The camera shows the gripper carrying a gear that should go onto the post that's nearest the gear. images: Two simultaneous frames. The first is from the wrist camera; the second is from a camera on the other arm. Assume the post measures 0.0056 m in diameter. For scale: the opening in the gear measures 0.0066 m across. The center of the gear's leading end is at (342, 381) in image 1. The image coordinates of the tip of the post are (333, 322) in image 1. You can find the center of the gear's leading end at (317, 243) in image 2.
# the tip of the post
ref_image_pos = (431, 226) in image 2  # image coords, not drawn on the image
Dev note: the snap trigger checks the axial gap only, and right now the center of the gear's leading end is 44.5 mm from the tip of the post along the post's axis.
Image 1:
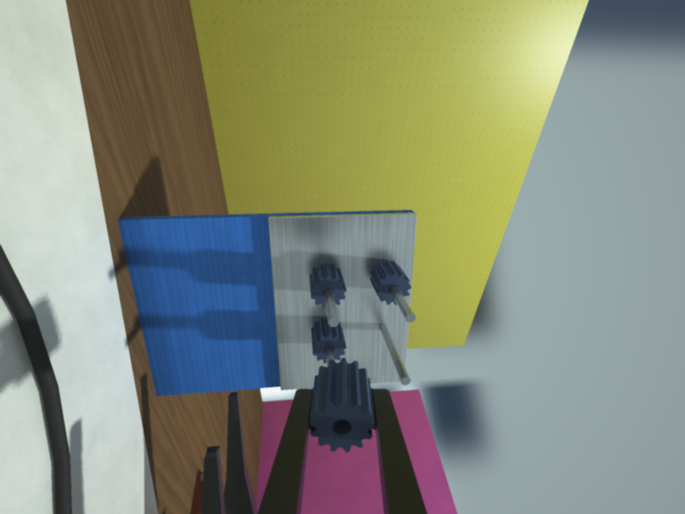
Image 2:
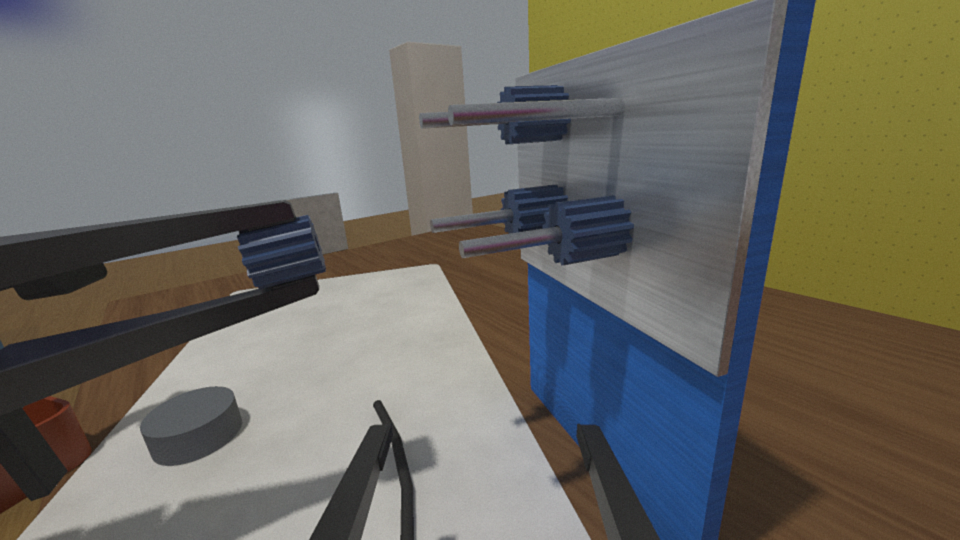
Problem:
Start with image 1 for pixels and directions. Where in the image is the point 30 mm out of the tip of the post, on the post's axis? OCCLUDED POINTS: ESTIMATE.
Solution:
(339, 357)
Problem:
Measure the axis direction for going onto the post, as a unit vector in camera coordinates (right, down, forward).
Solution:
[-0.11, -0.34, 0.93]
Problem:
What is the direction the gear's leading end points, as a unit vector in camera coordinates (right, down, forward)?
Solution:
[0.00, -0.34, 0.94]
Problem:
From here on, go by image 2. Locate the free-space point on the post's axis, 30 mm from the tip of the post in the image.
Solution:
(356, 236)
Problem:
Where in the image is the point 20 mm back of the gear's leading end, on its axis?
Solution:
(260, 257)
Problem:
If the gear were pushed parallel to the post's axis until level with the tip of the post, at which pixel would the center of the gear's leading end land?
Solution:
(432, 227)
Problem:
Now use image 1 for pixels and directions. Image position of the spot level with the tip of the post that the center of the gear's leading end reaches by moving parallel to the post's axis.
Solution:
(332, 323)
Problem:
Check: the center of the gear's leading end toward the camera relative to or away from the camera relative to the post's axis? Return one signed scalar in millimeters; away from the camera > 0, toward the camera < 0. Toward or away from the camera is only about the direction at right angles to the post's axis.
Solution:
1
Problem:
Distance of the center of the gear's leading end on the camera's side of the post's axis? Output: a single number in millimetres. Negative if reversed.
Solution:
-1
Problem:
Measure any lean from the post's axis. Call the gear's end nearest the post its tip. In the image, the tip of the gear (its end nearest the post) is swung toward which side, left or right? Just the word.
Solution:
right
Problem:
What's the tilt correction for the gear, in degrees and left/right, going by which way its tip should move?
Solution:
6° left
